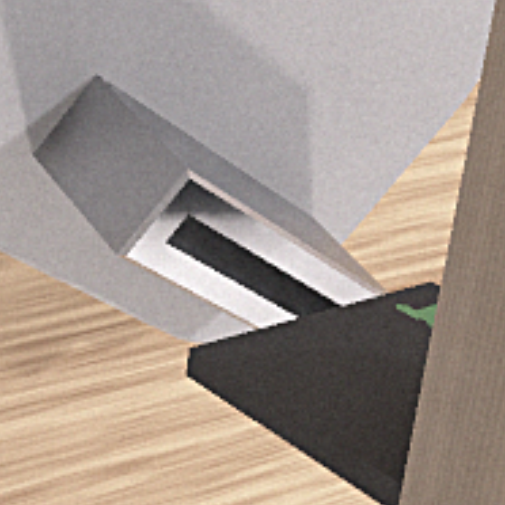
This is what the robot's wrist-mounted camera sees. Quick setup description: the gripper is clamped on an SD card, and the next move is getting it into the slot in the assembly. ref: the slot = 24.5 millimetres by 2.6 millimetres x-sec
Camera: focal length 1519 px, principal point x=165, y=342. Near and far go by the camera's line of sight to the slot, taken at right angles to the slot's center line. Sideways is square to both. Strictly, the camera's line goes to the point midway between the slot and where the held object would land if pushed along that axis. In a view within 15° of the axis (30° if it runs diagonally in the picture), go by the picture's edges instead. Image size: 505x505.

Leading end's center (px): x=314, y=324
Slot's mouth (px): x=274, y=284
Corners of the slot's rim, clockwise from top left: x=188, y=213, x=367, y=321, x=346, y=345, x=165, y=242
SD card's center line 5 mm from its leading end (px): x=362, y=352
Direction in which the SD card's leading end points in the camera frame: [-0.62, -0.40, 0.68]
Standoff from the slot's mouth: 6.3 mm
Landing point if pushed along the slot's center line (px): x=267, y=275
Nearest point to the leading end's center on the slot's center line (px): x=320, y=334
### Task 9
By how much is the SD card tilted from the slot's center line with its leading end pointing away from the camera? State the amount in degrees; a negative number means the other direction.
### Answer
3
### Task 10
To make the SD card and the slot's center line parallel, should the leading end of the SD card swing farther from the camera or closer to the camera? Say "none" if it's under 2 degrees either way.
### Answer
Closer
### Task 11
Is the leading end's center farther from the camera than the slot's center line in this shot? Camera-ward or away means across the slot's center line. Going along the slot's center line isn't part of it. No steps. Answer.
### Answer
No
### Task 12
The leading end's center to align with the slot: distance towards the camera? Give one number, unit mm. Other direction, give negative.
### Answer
-1.4
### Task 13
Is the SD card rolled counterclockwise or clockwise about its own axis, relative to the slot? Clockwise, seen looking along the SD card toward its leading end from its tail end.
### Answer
Counterclockwise
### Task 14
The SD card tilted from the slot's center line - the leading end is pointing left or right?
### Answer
Left
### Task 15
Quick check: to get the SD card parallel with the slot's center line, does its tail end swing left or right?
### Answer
Left
